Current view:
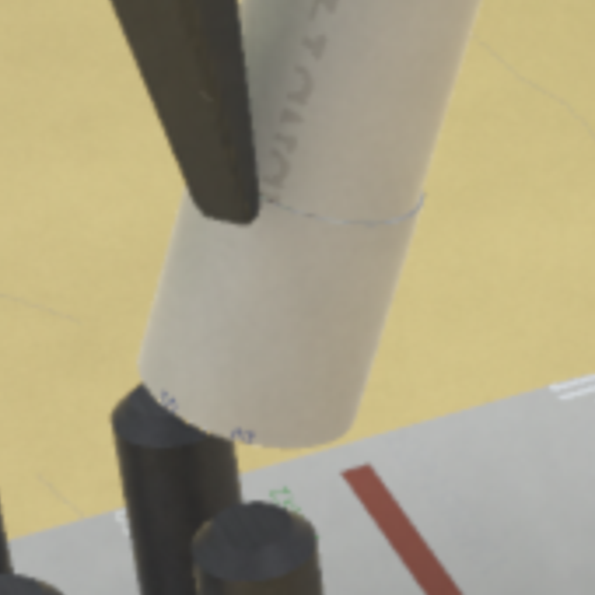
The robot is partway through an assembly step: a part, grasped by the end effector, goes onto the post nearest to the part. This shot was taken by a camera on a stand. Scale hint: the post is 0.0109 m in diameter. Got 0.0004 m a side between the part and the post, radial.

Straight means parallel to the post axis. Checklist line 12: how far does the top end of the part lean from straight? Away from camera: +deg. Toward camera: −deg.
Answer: 3°
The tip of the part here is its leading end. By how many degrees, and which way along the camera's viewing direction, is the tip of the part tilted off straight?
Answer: 3° toward the camera
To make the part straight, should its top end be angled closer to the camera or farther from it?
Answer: It should be angled closer to the camera.
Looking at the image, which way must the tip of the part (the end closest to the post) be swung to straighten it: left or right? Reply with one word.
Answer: right
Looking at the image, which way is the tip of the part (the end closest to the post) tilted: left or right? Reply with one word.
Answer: left
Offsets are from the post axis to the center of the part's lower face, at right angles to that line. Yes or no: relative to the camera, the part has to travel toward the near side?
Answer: Yes
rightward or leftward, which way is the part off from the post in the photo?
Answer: rightward
